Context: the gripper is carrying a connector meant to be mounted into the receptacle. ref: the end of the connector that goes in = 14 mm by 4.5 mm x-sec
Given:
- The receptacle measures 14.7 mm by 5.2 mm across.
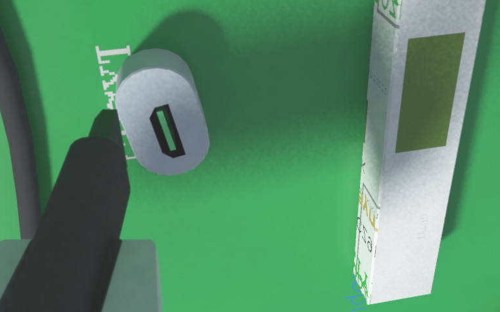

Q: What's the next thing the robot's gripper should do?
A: Swing the connector's tail end 9 degrees right and 8 degrees closer to the camera, pivoting on its tip. Turn it 12 degrees counterclockwise, as seen from its tail end. Move the connector 11.5 mm right and 10.6 mm farther from the camera. Then guide it straight in.

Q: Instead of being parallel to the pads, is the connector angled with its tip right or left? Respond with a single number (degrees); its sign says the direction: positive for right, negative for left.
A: 0

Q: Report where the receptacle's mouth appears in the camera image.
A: (166, 133)

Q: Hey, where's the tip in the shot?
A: (111, 137)

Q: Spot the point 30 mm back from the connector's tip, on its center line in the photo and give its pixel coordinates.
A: (70, 267)

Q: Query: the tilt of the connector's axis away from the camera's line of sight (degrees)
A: 41 degrees

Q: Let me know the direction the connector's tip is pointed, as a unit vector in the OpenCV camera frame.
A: [0.00, -0.61, 0.79]

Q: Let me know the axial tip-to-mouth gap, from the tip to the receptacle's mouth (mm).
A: 18.6 mm

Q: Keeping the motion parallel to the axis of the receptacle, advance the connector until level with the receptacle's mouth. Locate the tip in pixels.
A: (114, 93)

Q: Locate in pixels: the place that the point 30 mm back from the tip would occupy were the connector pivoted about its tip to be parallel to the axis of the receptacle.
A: (103, 248)
